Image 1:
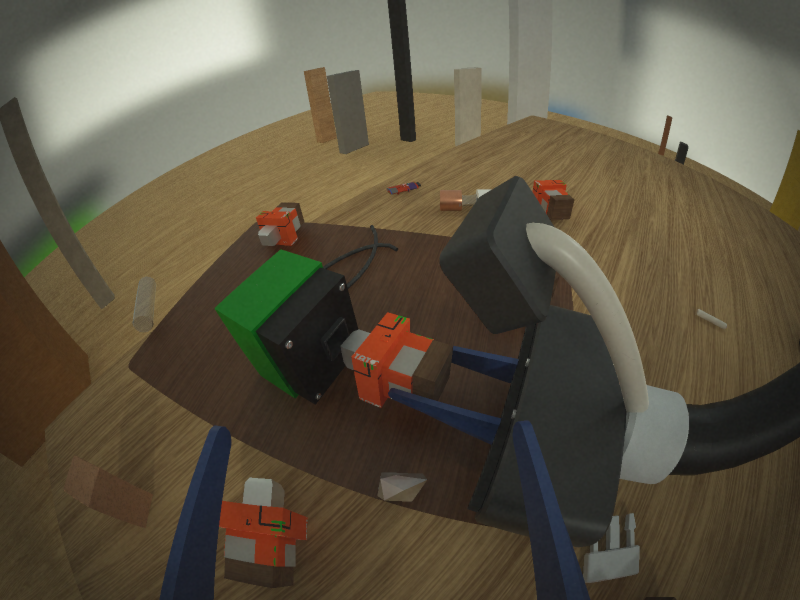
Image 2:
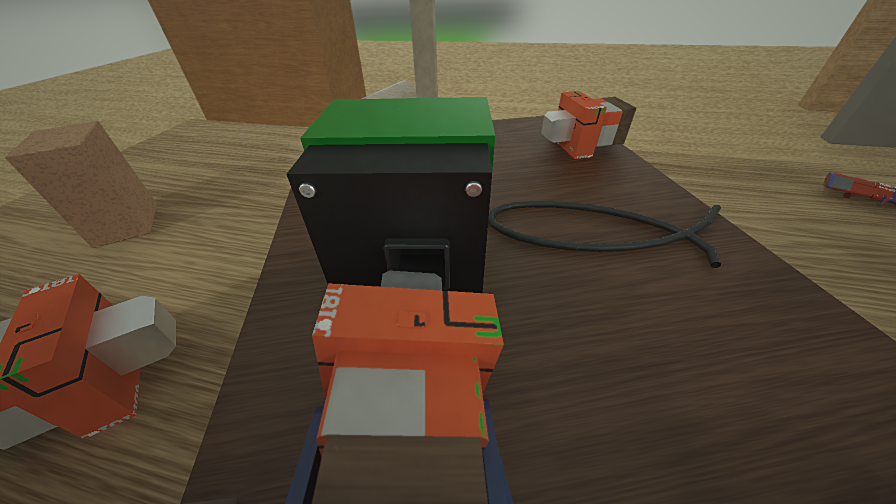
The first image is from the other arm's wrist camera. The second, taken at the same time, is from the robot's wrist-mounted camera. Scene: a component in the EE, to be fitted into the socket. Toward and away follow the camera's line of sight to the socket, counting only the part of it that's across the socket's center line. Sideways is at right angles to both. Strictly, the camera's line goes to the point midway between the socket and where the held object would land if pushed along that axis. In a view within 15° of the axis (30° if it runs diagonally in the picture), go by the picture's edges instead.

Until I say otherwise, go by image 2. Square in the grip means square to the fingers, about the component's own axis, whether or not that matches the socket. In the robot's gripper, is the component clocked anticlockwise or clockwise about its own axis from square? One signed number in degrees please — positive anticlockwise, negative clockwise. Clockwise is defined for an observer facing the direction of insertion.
-9
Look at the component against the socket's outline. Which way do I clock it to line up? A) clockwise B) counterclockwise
B
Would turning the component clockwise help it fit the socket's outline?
No.
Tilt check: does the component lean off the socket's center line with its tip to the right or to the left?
left
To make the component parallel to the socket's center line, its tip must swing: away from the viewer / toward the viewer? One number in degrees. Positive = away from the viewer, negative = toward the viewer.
-2
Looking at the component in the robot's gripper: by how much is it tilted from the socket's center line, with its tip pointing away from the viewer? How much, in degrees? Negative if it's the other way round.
2
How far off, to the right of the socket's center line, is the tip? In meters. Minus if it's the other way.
-0.002
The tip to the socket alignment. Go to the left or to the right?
right
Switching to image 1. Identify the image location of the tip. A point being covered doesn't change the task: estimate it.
(348, 346)
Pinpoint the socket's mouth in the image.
(338, 340)
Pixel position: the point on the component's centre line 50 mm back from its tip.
(416, 370)
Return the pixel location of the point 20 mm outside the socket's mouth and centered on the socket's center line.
(362, 351)
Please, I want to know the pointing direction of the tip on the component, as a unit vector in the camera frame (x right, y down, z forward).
[-0.90, -0.24, 0.37]
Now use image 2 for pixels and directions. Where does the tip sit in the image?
(410, 287)
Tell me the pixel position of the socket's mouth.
(418, 269)
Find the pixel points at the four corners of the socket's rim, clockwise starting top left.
(388, 249), (444, 249), (445, 287), (394, 287)
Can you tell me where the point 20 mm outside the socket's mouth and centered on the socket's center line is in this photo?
(413, 311)
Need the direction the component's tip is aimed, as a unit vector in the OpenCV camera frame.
[-0.03, -0.65, 0.76]
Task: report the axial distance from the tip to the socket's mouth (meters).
0.010 m
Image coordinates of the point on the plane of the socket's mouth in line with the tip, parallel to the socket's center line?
(413, 268)
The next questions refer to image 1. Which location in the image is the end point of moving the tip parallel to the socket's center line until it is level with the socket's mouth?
(337, 341)
